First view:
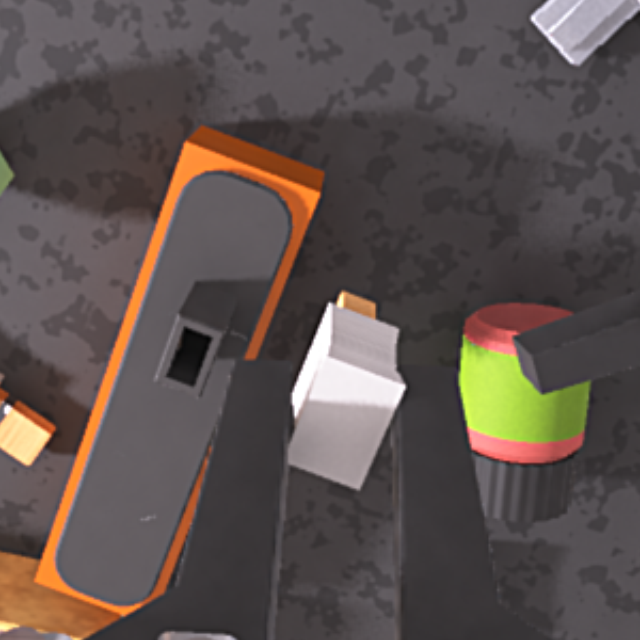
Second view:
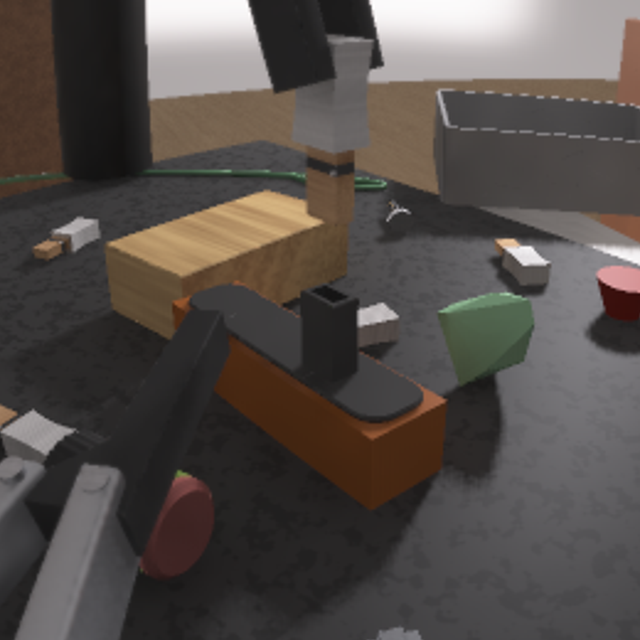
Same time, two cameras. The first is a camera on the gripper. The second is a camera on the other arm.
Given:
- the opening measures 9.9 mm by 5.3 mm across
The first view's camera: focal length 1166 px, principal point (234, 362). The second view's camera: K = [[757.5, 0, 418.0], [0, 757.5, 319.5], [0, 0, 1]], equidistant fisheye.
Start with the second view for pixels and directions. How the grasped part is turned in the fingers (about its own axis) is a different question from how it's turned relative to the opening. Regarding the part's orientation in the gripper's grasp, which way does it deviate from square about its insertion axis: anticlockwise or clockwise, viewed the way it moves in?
Clockwise
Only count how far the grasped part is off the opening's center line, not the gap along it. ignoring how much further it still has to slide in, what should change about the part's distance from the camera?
make it farther
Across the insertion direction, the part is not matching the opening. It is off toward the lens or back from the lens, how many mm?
Toward the lens, 31.2 mm.
